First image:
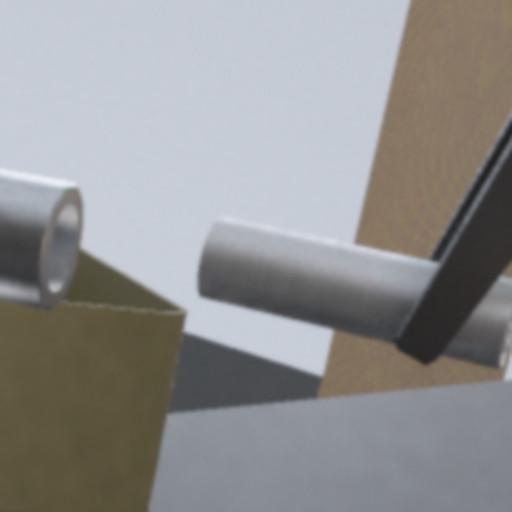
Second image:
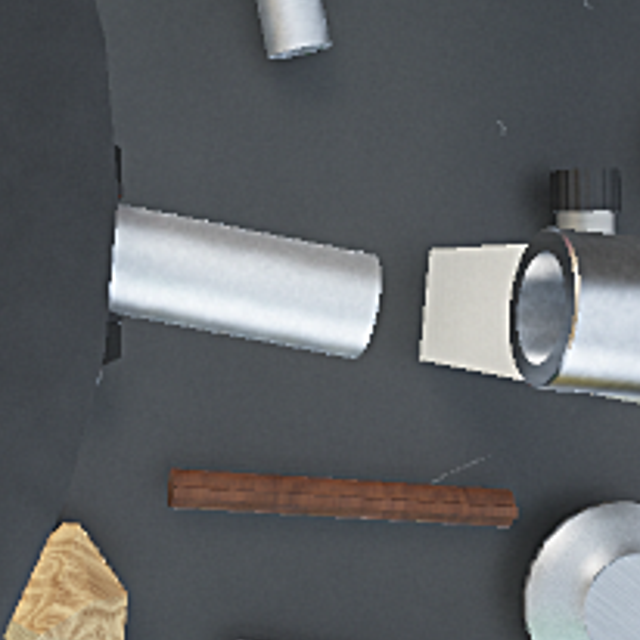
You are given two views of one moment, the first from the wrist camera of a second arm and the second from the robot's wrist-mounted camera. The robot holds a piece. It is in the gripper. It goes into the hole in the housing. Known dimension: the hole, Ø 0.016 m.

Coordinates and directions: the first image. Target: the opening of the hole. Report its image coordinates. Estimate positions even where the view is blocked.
[63, 248]
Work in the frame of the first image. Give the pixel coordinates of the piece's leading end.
[212, 257]
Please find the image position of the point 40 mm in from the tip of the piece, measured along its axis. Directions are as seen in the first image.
[441, 310]
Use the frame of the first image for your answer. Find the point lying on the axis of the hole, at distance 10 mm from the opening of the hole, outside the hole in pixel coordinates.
[115, 258]
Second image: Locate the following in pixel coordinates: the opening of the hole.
[540, 307]
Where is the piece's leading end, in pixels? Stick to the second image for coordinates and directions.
[363, 306]
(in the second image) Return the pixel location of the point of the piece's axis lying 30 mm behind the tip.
[149, 264]
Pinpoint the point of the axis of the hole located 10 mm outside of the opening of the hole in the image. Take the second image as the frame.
[472, 300]
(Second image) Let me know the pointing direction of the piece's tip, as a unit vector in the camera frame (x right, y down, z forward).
[0.97, 0.19, 0.11]
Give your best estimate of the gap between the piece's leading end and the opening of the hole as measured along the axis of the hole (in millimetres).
26.6 mm
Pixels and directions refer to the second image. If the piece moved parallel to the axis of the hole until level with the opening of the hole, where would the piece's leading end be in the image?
[547, 324]
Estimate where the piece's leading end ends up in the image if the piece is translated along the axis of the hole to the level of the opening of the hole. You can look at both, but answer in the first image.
[69, 230]
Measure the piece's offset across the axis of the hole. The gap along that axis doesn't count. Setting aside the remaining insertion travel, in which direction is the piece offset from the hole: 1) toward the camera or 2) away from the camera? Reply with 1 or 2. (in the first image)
2
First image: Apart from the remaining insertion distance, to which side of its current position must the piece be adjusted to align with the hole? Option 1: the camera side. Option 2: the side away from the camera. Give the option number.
1
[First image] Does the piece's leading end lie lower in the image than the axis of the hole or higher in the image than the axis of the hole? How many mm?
Higher, 3.4 mm
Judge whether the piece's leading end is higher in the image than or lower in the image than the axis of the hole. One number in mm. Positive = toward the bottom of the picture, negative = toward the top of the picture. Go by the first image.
-3.4
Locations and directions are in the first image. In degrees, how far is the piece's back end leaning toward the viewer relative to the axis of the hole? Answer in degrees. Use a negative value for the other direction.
5
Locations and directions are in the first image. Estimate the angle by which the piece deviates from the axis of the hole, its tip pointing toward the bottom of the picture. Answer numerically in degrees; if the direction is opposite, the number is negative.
-2
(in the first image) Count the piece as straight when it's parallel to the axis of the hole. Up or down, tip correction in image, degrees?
Down 2°
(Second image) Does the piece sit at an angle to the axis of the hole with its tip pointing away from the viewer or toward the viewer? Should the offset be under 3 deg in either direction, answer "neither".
neither
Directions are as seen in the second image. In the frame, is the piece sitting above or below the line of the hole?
Below
